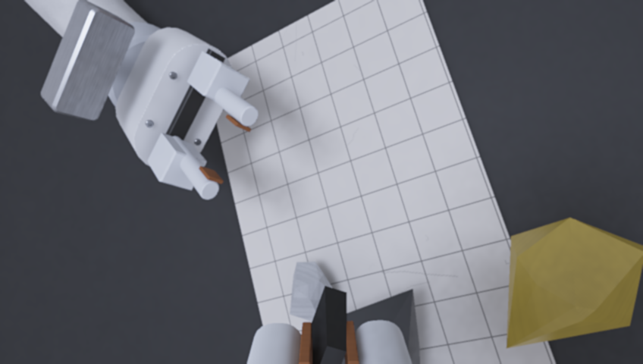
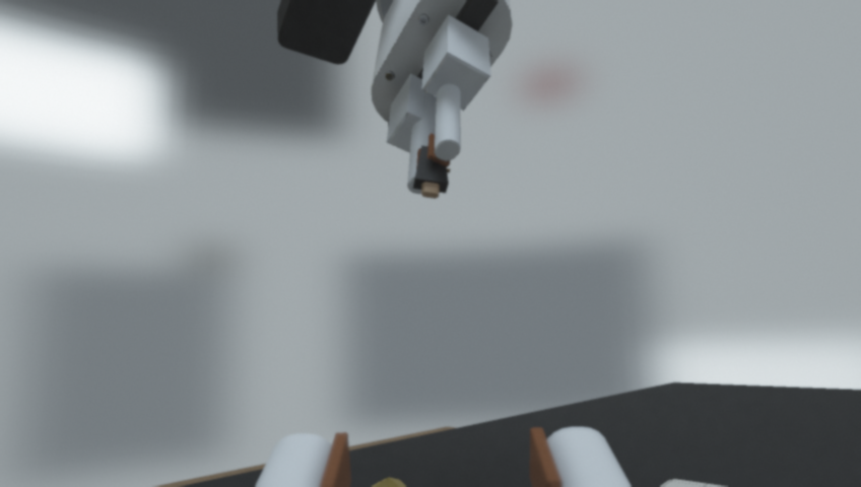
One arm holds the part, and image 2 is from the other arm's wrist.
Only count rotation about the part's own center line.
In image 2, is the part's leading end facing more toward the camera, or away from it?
toward

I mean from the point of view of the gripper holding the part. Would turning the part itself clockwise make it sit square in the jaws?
no

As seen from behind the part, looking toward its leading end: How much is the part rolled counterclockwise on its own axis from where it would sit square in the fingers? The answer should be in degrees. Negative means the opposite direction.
-19.8
